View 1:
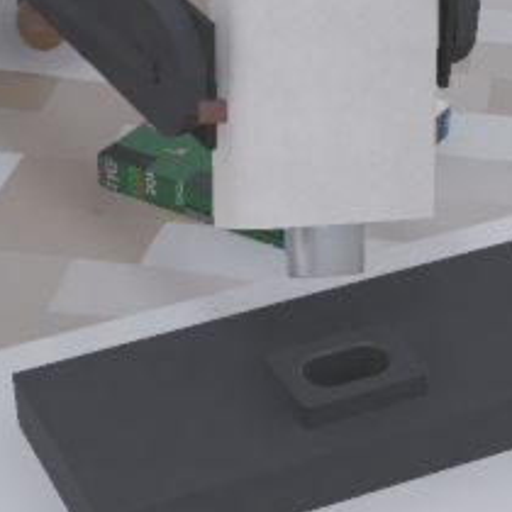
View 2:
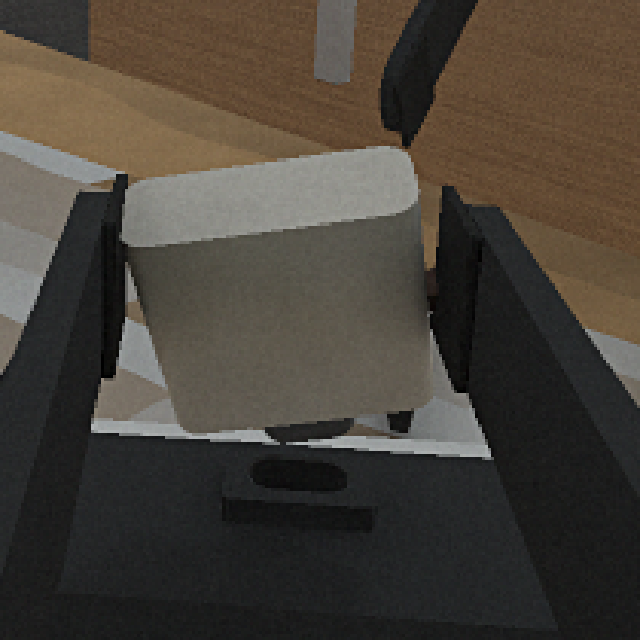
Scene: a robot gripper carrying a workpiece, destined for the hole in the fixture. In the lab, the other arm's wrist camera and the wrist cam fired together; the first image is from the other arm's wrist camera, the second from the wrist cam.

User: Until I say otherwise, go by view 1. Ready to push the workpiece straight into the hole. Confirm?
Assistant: No. Swing the workpiece's rear end 3° right and 26° closer to the camera, pivoting on its tip. Twist it 3° clockwise, as seen from its rear end. Move the workpiece 0.36 cm right and 0.52 cm closer to the camera. Then guide it straight in.
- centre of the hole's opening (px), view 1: [346, 363]
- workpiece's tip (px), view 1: [325, 274]
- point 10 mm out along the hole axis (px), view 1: [349, 305]
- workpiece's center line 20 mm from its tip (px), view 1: [325, 129]
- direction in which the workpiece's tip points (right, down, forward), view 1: [0.03, 0.95, 0.32]
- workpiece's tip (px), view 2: [309, 422]
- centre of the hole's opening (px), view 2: [298, 472]
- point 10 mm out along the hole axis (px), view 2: [302, 408]
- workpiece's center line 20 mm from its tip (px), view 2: [289, 323]
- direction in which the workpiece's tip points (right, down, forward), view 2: [0.18, 0.73, 0.65]
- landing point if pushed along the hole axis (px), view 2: [304, 499]
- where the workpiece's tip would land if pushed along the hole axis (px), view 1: [322, 342]
